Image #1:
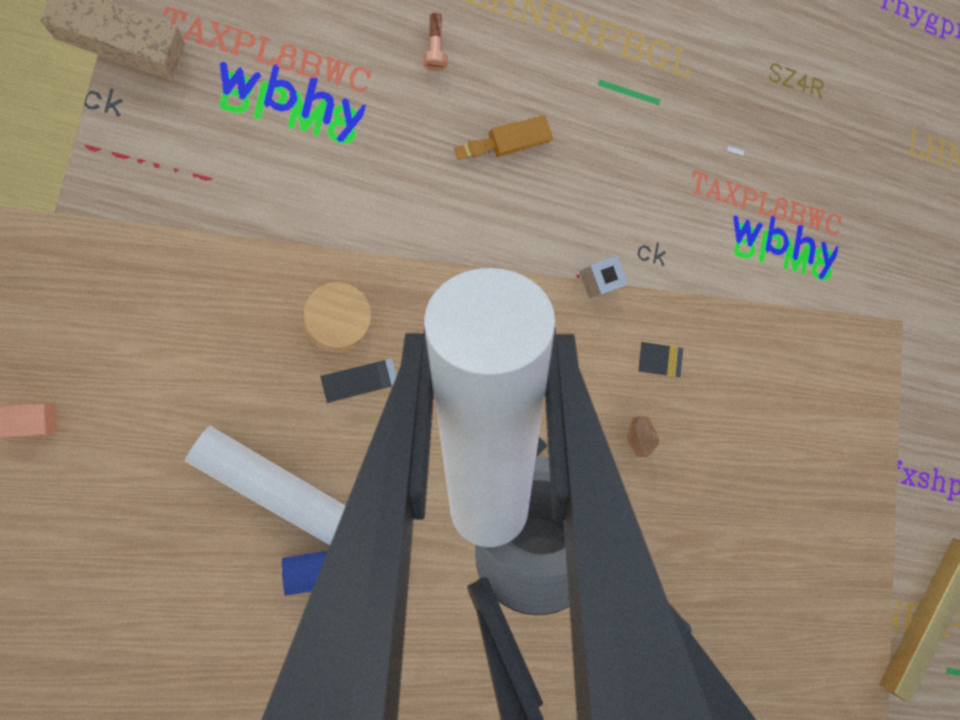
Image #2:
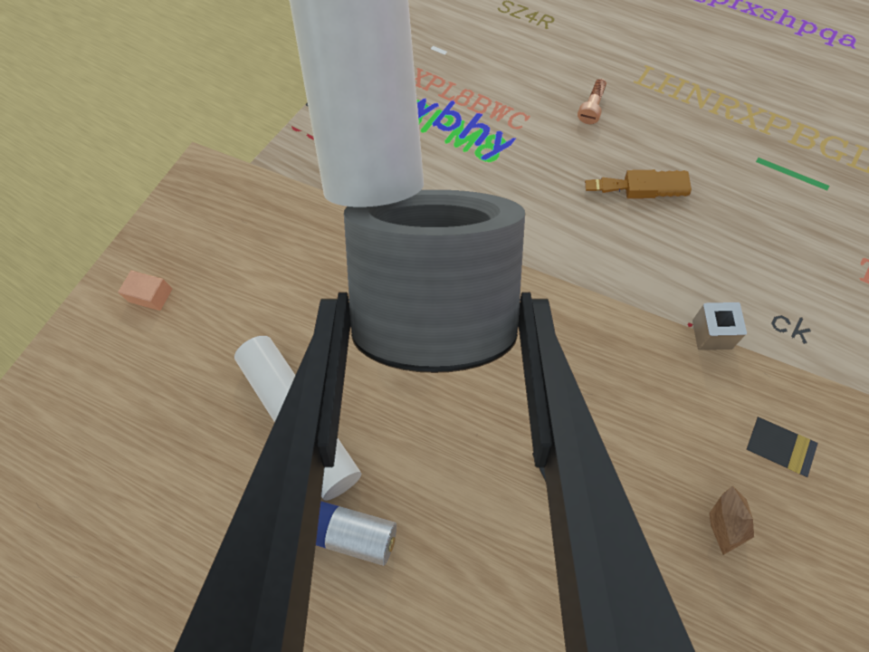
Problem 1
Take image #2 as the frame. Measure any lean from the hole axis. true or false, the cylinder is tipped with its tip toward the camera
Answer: false
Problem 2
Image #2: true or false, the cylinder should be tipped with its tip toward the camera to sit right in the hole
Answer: true
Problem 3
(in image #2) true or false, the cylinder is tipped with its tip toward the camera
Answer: false
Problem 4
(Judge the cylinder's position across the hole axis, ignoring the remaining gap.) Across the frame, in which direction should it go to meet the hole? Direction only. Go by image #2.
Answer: right
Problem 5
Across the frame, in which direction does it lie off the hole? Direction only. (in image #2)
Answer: left
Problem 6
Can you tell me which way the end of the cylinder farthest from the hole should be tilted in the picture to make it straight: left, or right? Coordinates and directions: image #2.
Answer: Right
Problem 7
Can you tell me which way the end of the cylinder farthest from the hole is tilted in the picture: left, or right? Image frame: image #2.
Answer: Left
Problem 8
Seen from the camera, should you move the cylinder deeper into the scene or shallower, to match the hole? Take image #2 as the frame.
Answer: Shallower
